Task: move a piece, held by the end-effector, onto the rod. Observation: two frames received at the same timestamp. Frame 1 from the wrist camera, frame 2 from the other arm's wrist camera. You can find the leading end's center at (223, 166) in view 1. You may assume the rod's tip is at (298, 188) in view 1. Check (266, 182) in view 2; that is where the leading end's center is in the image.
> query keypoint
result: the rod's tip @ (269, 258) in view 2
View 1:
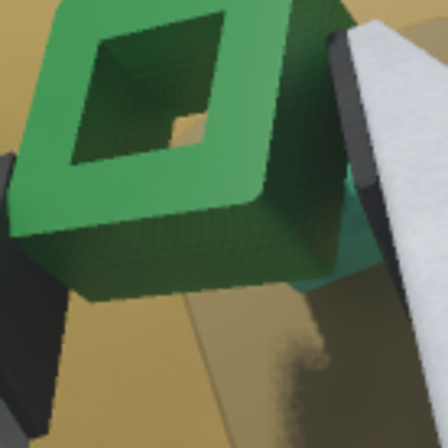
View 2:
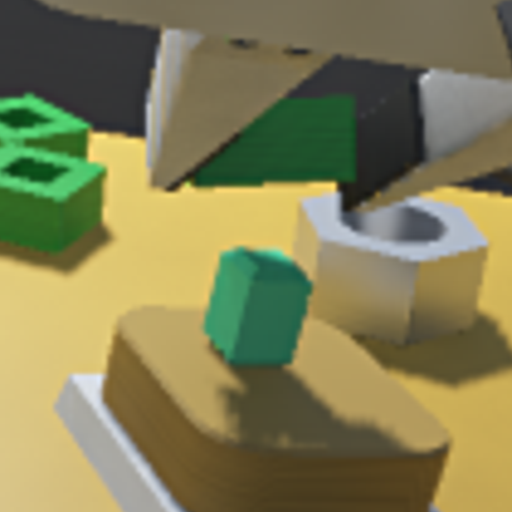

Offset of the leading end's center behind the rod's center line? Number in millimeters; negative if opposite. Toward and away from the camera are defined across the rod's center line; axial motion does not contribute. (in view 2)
-2.0
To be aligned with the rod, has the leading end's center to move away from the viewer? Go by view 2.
yes
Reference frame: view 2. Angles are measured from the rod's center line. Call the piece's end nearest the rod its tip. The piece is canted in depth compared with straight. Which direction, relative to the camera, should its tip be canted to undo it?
Away from the camera
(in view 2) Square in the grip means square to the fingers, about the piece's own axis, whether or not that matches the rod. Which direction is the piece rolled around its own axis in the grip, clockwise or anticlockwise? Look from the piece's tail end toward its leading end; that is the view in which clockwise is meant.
clockwise
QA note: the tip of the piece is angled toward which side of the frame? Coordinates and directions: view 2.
Right
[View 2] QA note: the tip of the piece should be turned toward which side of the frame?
Left
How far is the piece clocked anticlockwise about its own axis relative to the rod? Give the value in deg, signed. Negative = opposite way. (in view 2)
-21
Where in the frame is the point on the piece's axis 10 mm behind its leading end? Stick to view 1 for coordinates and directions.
(170, 112)
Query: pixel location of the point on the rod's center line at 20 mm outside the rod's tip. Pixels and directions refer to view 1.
(250, 133)
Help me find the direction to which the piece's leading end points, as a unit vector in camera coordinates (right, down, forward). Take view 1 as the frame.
[0.51, 0.47, 0.72]
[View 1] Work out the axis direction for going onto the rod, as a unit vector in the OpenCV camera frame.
[0.31, 0.23, 0.92]
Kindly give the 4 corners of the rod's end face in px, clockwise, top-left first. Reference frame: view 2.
(238, 246), (280, 249), (302, 269), (258, 266)
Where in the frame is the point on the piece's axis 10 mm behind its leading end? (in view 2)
(264, 124)
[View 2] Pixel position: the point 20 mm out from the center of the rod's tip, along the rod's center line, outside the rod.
(297, 152)
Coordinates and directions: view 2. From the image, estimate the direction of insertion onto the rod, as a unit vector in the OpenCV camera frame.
[-0.21, 0.90, 0.37]
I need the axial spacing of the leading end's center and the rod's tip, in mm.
14.1 mm
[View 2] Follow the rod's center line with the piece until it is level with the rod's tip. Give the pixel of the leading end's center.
(247, 256)
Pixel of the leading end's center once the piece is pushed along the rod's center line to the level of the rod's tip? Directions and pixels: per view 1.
(260, 202)
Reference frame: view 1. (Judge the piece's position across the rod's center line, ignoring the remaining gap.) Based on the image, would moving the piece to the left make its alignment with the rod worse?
Yes
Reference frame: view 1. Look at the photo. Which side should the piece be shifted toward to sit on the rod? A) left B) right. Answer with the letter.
B
